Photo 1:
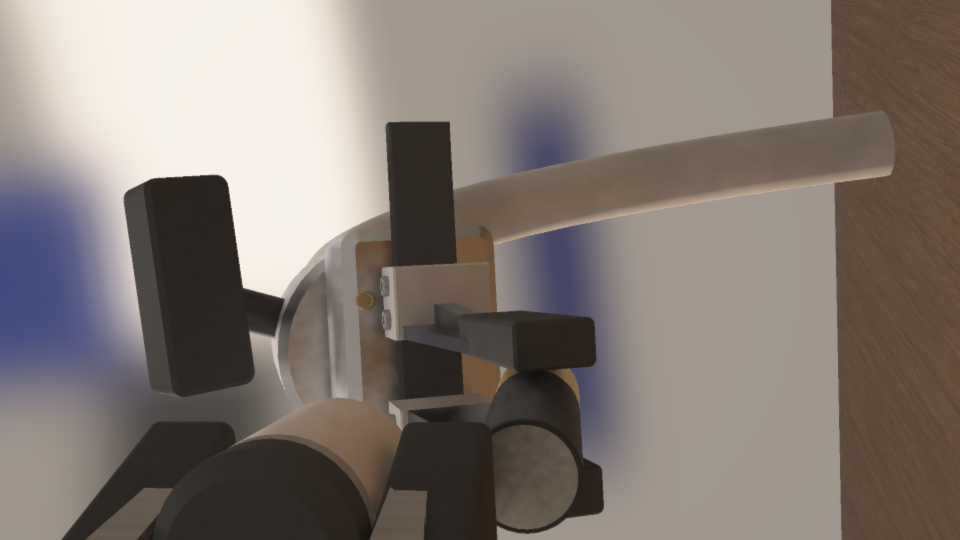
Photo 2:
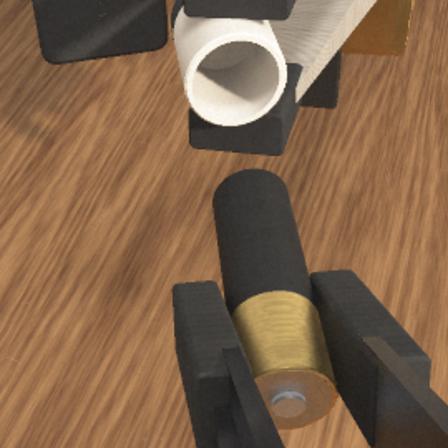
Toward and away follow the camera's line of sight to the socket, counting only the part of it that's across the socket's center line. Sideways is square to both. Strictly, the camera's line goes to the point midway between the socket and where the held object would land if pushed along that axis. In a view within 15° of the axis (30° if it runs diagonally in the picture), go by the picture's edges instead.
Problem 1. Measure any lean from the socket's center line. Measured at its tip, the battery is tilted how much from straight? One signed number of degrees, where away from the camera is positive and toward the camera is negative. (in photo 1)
+3°

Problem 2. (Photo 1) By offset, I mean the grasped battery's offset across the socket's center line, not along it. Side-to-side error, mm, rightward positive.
19 mm

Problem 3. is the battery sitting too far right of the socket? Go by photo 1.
yes

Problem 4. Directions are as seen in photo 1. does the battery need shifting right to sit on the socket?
no

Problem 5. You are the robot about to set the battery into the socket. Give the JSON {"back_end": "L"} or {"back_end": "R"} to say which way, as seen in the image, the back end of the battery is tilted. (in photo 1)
{"back_end": "L"}

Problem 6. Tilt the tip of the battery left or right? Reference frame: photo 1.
Left
